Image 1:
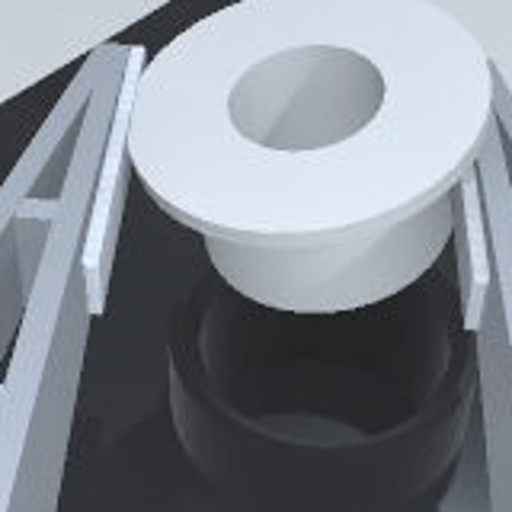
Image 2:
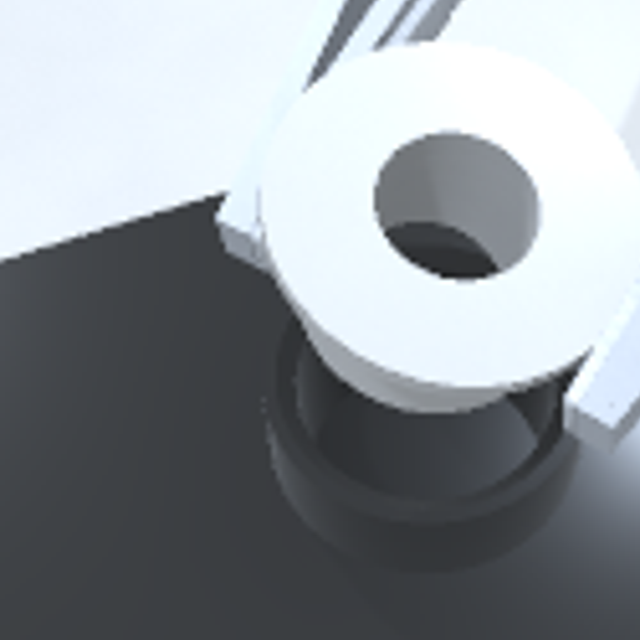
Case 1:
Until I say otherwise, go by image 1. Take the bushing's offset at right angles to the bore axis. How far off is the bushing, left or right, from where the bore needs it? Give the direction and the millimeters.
0.7 mm left

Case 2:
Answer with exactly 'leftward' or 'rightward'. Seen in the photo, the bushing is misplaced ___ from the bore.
leftward

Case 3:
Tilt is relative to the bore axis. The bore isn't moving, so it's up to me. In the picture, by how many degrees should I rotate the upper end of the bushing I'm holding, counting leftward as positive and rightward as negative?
-10°

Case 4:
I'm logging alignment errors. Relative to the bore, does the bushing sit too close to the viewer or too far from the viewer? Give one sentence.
It sits too far from the viewer.

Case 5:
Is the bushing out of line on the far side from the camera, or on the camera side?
On the far side from the camera, 0.7 mm.
